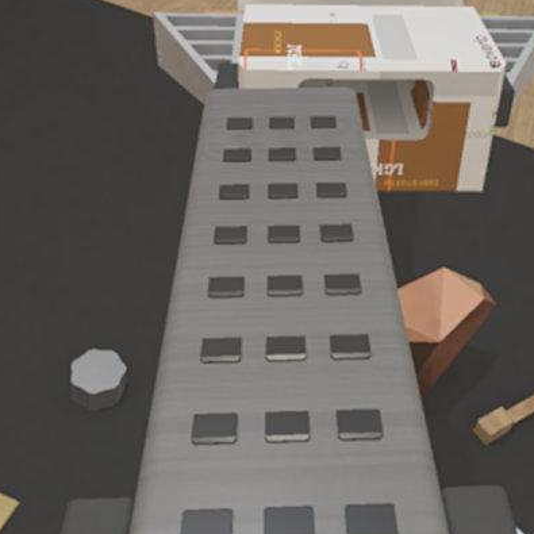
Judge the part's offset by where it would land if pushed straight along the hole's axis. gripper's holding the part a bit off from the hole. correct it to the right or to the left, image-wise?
to the right
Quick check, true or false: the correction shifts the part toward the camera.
False
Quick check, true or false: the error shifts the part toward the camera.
True
